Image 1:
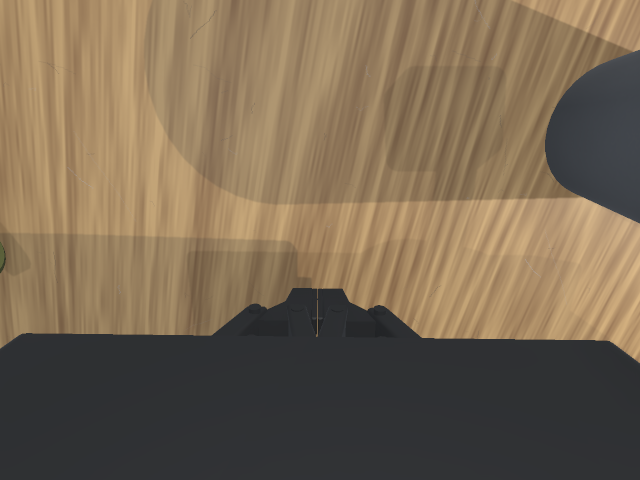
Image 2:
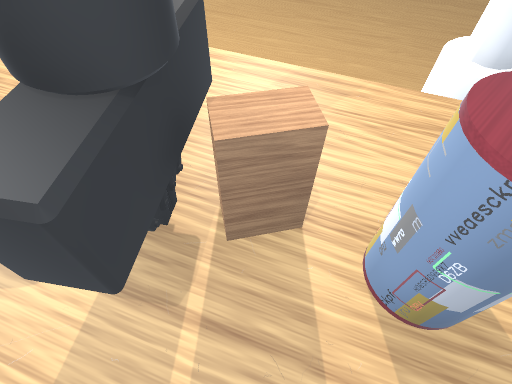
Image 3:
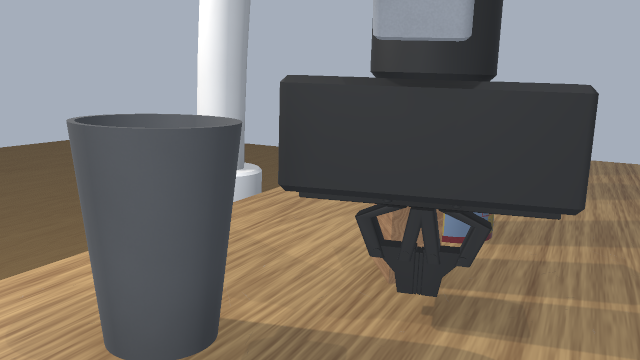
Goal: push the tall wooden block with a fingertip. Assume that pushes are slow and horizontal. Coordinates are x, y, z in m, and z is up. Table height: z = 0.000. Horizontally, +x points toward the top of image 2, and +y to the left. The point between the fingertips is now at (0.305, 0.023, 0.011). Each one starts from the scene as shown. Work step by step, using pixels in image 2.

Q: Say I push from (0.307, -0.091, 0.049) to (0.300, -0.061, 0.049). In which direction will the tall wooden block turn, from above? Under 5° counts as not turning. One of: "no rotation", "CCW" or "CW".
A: Center of mass: (262, 173)
Path: (343, 174) to (293, 182)
Looking along the push, its line passes 0.013 m left of the center of mass.
Pushing on the left turns it clockwise.
Answer: CW

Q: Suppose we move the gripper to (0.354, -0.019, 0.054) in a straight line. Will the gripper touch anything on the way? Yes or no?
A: Path of the gripper's tip: (164, 210) to (225, 114)
Height above the table: 0.011 m to 0.054 m
After 0.030 m, the body of the gripper hits the tall wooden block at (208, 111).
Answer: Yes
